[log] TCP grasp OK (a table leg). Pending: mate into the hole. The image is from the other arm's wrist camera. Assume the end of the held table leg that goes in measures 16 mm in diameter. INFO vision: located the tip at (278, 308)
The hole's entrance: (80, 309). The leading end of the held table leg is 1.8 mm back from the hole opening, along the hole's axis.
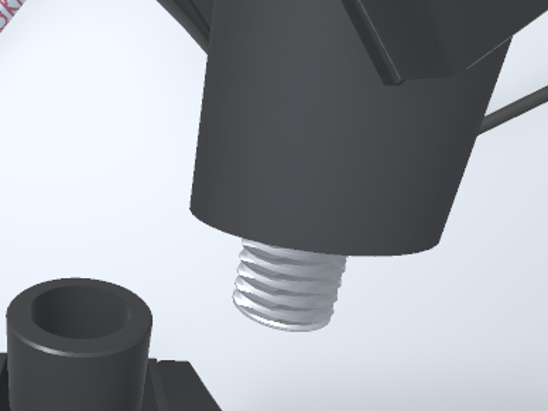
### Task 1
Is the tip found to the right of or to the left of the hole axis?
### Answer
Right
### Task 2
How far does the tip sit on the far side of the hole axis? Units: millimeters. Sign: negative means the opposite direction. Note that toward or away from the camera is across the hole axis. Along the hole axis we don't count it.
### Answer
+10.2
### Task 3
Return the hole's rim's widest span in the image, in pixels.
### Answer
102
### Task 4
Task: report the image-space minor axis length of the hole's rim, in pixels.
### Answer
53
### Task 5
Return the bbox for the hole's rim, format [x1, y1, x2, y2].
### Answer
[29, 285, 130, 338]
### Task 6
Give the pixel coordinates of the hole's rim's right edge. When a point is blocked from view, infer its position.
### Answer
(129, 319)
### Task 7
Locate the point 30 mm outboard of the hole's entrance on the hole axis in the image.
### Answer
(89, 125)
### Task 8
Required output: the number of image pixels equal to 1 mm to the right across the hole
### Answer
5.6
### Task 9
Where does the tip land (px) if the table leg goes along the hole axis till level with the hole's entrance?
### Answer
(276, 317)
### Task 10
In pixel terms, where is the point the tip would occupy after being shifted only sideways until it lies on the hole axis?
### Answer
(80, 299)
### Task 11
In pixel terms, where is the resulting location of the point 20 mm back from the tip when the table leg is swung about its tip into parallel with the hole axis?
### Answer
(310, 195)
